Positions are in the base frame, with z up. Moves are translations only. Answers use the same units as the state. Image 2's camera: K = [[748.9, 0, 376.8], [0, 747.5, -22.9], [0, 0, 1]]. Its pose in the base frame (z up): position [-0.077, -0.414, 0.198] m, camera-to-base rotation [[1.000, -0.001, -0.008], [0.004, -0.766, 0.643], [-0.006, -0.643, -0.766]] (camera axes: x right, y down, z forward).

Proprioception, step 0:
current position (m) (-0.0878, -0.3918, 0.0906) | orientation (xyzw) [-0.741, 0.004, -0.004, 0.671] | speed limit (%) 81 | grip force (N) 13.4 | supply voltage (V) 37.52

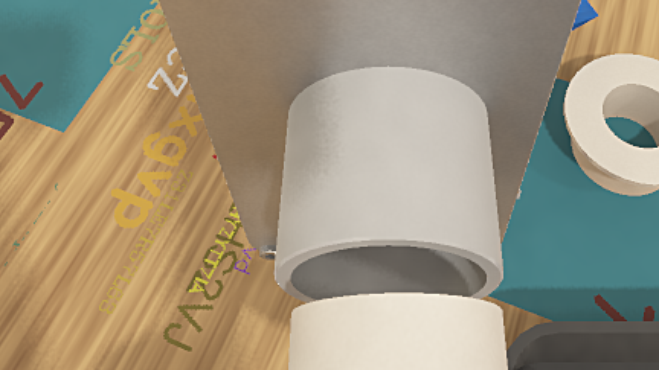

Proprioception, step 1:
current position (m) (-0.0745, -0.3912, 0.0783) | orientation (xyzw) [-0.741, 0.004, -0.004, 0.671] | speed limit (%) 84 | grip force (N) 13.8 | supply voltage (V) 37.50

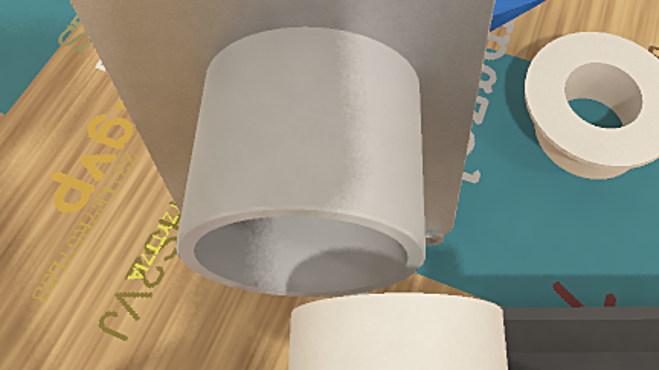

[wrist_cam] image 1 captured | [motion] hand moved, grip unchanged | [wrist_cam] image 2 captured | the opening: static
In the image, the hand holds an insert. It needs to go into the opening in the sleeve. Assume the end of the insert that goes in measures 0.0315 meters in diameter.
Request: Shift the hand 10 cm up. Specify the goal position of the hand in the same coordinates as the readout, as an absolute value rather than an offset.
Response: (-0.0745, -0.3912, 0.1783)
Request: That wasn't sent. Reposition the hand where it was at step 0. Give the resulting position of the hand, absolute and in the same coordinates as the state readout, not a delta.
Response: (-0.0878, -0.3918, 0.0906)
